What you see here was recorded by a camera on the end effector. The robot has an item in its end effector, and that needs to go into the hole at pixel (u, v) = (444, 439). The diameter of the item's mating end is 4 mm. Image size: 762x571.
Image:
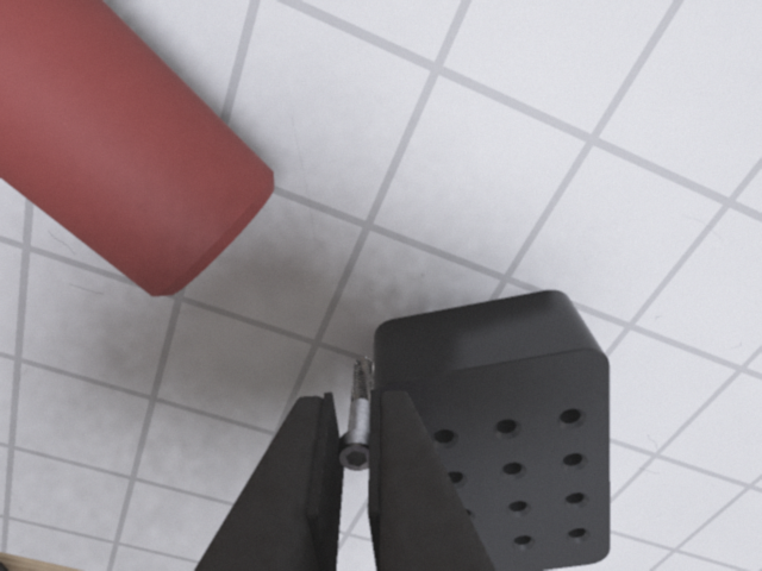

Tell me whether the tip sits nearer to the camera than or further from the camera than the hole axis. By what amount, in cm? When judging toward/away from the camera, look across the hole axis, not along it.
Nearer, 2.4 cm

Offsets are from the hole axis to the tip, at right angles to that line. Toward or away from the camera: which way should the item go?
Away from the camera

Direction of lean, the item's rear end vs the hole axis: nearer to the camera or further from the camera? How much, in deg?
Nearer, 2.6 degrees

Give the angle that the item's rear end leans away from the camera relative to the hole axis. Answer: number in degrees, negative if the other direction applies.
-2.6

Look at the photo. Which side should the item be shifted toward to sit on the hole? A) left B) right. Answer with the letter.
B

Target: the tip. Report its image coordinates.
(364, 364)

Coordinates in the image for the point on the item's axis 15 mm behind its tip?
(360, 415)

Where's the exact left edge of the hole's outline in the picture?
(434, 439)

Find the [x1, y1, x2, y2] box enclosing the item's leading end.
[354, 356, 374, 372]

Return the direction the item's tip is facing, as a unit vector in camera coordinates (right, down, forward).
[0.02, -0.45, 0.89]

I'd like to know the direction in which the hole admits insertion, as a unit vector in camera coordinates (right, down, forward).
[0.01, -0.49, 0.87]

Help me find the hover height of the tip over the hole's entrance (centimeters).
0.1 cm

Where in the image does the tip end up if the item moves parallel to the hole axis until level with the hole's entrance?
(364, 360)

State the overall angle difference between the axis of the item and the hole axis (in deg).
2.8 degrees

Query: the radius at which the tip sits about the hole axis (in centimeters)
2.8 cm
